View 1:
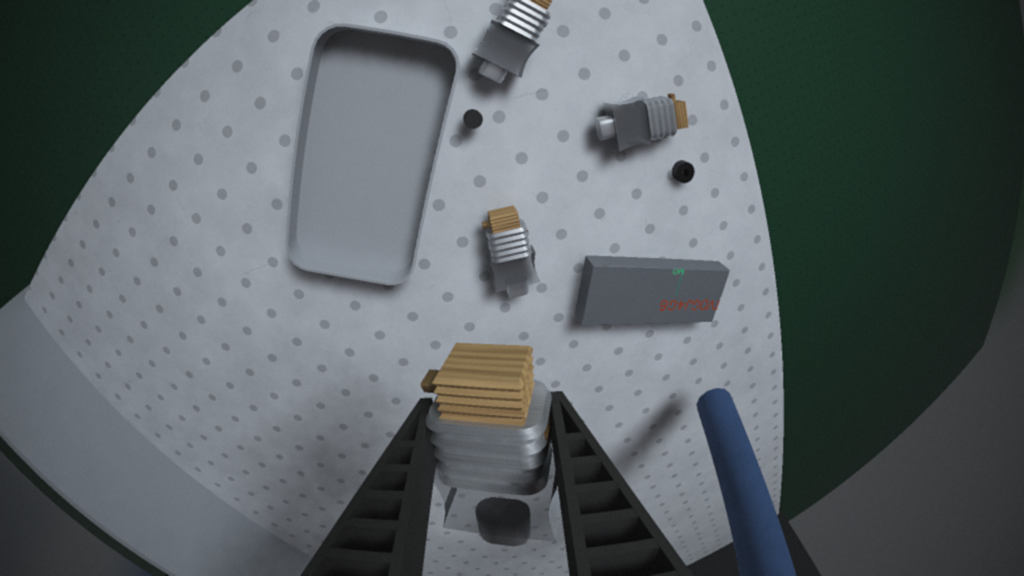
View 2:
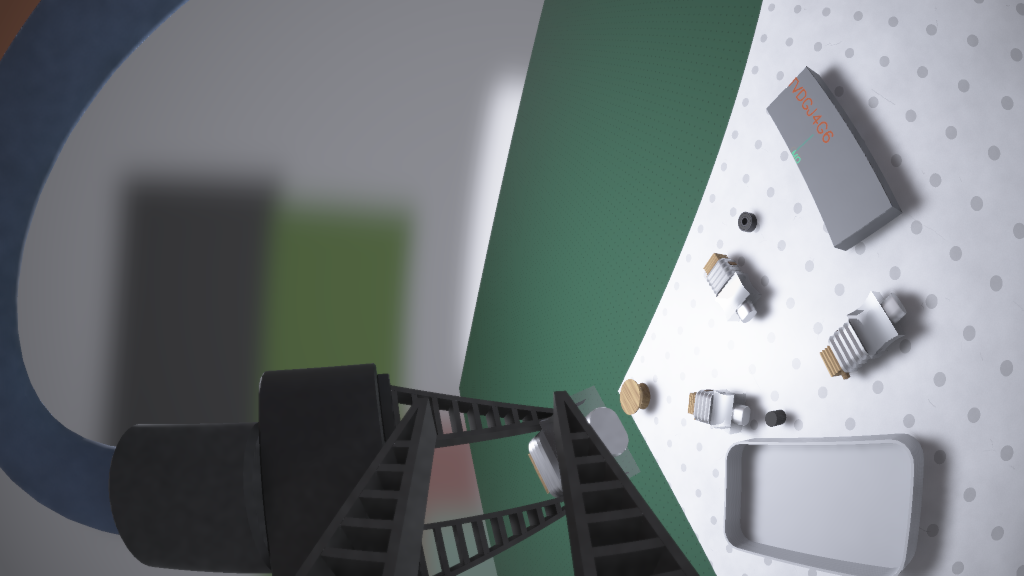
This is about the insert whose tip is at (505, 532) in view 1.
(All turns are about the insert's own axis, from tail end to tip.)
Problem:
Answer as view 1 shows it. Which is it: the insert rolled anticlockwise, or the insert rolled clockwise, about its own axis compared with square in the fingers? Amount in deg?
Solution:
12 degrees clockwise

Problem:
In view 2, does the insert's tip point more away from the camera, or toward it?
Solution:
toward

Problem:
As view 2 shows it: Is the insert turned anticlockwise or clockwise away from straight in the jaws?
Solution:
anticlockwise

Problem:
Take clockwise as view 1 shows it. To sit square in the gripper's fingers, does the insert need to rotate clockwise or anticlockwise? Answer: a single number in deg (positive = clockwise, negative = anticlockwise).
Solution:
-12
